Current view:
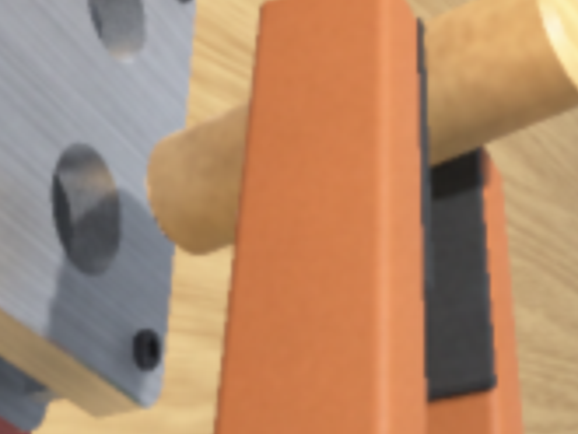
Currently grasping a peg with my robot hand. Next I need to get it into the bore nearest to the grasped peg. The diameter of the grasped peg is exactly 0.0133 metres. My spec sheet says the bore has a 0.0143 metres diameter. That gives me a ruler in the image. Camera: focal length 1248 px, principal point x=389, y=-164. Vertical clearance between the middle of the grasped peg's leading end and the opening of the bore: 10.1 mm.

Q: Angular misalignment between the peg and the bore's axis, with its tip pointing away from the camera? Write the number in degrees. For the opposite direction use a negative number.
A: 8
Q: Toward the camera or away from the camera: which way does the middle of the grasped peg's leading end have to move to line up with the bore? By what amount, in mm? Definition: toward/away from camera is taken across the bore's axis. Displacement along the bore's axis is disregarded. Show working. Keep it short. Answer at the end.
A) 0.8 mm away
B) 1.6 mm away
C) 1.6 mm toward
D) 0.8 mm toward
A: Tip at x=179, y=198, bore at x=88, y=208
Gap along the axis ≈ 10.1 mm
Pushed straight in, it lands at x=97, y=217
Its miss has a component of 7.5 px away from the camera
Scale that way ≈ 4.72 px/mm
Offset = 7.5 / 4.72 = 1.6 mm
Final answer: C
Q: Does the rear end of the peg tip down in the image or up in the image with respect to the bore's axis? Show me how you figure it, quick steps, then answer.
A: Tip at x=179, y=198
30 mm back along its center line: x=414, y=99
If it were straight, that would be at x=440, y=135
The difference has a component of 41.4 px up in the image
At about 10.09 px/mm, that's 41.4 / 10.09 = 4.1 mm
Its rear end leans asin(4.1 / 30) = 8° that way, so its tip points down in the image
Final answer: Up
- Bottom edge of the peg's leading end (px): x=194, y=247
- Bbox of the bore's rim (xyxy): [51, 143, 121, 276]
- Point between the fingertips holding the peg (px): x=389, y=88
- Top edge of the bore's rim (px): x=76, y=142
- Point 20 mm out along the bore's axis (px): x=254, y=168
